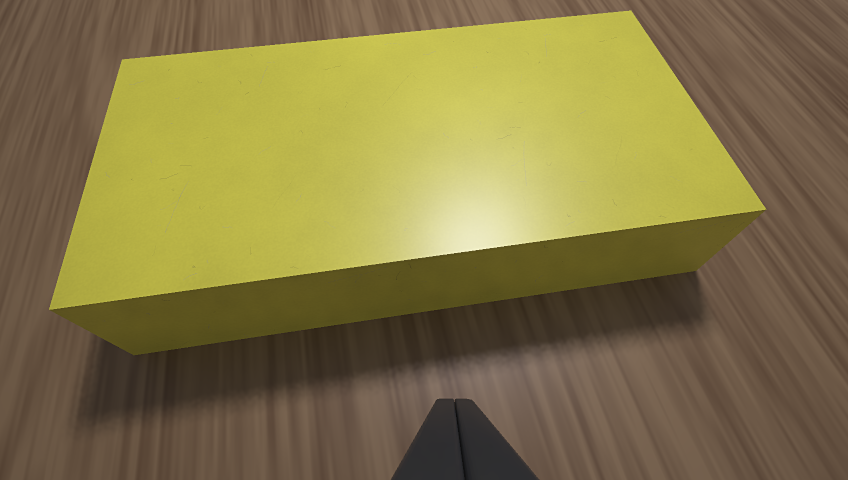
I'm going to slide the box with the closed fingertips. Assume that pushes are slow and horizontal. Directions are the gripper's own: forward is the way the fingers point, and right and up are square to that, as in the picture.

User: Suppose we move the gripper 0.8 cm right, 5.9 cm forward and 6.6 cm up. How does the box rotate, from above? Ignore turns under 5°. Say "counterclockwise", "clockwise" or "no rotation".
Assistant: counterclockwise

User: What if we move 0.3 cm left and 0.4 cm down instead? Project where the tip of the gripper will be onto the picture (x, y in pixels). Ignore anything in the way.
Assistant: (443, 415)

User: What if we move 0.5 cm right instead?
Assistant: (470, 404)
